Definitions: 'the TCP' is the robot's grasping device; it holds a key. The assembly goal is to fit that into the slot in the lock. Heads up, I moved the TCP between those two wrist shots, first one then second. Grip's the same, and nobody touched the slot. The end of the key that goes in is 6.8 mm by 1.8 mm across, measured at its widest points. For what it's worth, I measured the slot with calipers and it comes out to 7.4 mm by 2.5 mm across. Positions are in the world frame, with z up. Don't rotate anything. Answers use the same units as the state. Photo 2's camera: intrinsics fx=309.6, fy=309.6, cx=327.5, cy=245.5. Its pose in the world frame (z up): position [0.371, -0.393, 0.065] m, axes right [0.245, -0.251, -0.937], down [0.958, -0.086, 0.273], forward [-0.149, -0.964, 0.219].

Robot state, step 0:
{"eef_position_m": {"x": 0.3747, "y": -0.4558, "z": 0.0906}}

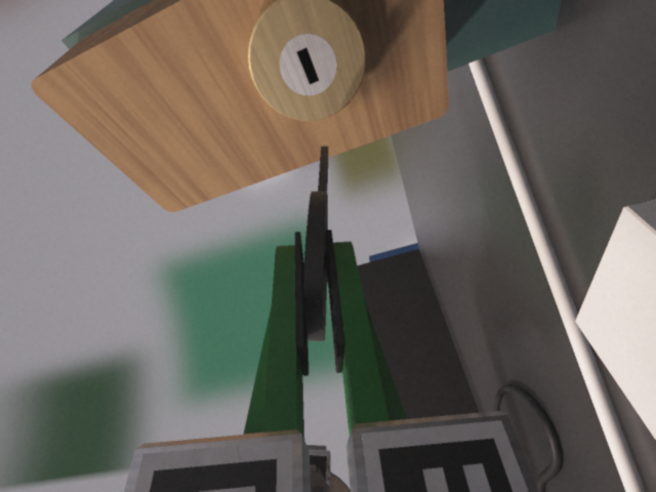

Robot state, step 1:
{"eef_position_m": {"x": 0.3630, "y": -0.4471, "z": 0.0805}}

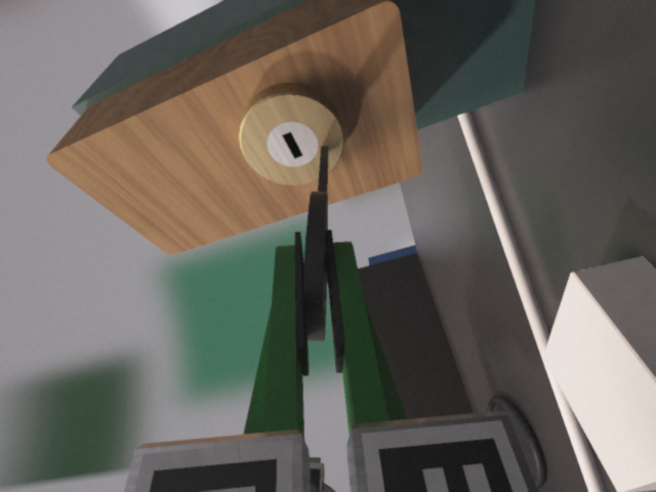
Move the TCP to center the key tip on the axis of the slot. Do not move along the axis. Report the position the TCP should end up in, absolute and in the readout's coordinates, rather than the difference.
{"x": 0.3608, "y": -0.4434, "z": 0.0876}
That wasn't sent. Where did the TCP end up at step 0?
{"x": 0.3747, "y": -0.4558, "z": 0.0906}
